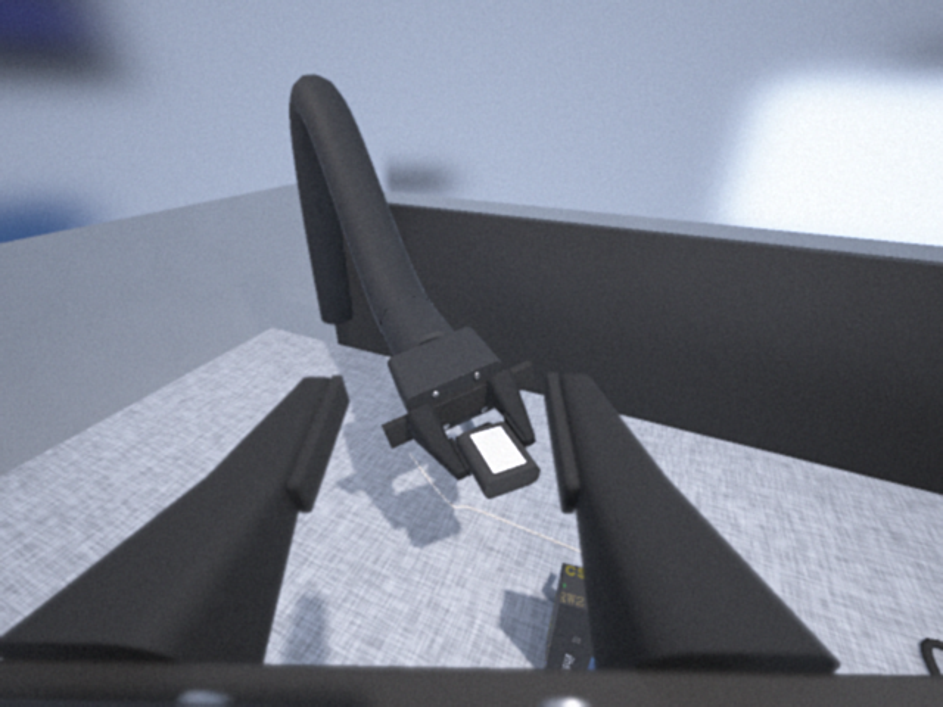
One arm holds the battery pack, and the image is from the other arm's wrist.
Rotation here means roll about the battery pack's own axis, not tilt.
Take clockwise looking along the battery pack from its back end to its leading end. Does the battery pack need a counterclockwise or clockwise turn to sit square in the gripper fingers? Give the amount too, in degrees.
13° clockwise

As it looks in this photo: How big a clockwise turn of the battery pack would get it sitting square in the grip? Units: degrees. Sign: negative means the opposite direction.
-13

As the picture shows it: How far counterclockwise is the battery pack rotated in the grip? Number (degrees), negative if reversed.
-13

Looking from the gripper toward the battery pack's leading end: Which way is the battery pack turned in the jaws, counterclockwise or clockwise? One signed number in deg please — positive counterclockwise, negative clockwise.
+13
